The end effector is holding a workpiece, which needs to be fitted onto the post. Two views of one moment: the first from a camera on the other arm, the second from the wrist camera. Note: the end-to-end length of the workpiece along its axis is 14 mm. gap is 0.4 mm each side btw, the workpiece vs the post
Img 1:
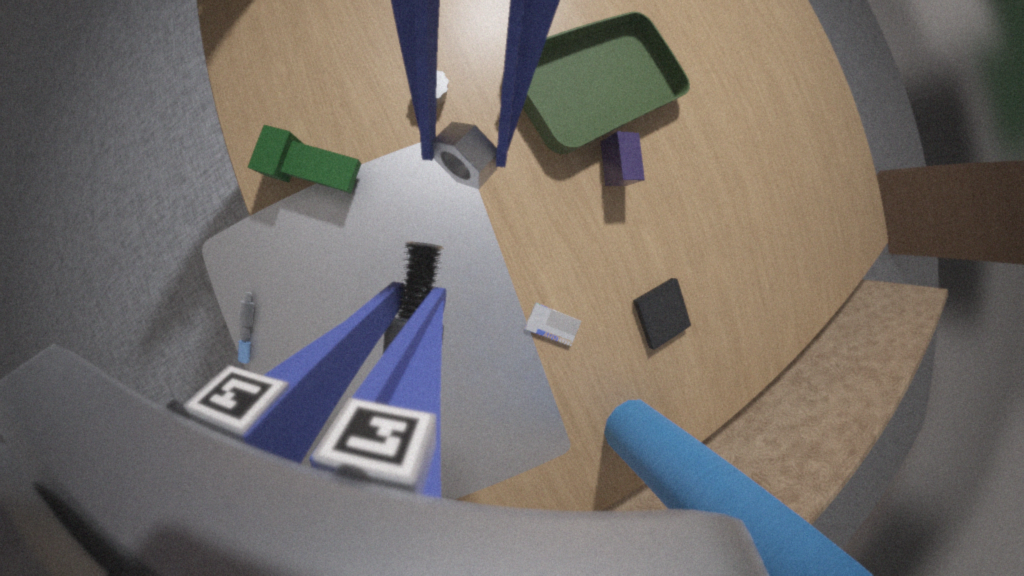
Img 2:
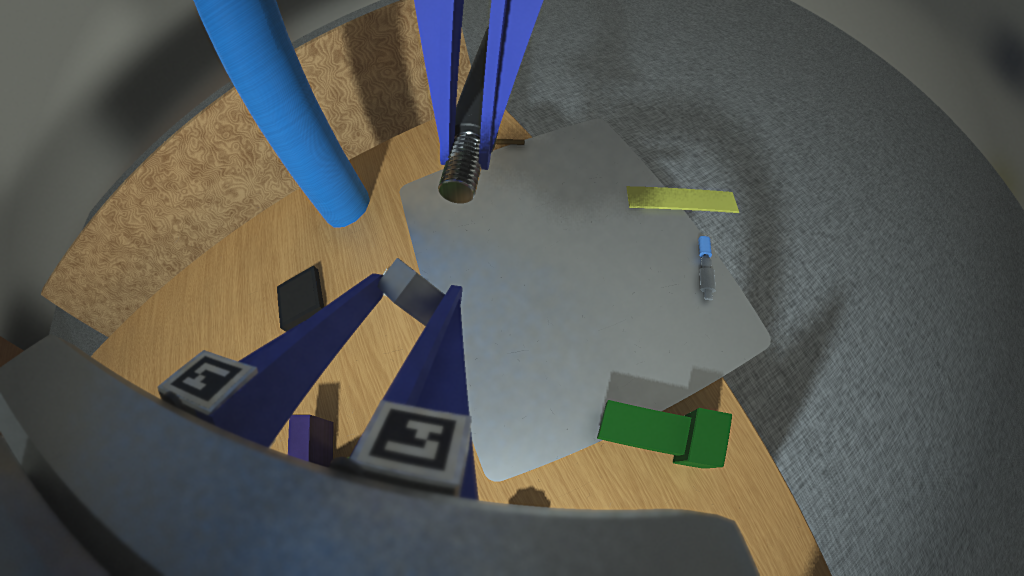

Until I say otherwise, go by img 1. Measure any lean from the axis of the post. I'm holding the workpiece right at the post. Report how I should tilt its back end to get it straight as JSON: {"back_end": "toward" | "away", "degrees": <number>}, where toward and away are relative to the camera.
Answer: {"back_end": "toward", "degrees": 8.3}
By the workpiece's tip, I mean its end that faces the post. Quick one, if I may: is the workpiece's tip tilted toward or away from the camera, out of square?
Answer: Toward
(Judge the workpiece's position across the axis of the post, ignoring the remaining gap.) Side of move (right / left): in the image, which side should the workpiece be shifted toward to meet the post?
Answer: Left
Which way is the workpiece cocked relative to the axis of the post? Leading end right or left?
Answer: left
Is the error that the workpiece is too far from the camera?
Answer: Yes
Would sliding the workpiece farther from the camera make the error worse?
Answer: Yes
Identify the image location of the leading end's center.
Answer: (455, 165)
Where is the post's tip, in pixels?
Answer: (424, 244)
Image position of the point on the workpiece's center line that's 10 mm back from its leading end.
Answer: (469, 150)
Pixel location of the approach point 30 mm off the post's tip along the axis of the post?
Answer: (436, 170)
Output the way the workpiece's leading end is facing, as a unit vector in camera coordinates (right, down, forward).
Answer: [-0.58, 0.78, -0.24]
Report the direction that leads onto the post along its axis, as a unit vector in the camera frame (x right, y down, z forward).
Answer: [-0.13, 0.99, 0.00]
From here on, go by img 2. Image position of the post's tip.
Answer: (456, 193)
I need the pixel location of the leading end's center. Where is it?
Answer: (426, 280)
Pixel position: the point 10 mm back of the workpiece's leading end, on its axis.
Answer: (411, 300)
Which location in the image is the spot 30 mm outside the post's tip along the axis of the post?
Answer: (440, 256)
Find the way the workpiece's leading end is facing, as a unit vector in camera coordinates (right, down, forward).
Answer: [0.60, -0.79, 0.13]
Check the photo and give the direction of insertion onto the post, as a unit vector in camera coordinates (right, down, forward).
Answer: [0.12, -0.91, 0.39]
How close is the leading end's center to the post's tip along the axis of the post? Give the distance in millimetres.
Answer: 36 mm
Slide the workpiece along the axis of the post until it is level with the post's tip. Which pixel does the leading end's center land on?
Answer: (445, 205)
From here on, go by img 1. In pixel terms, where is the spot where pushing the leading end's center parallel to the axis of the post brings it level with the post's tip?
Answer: (442, 248)
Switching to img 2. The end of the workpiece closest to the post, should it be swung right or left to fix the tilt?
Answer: It should be swung left.
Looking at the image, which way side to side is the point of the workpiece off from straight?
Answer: Right
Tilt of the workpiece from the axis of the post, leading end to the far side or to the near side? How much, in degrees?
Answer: near side, 21.3°
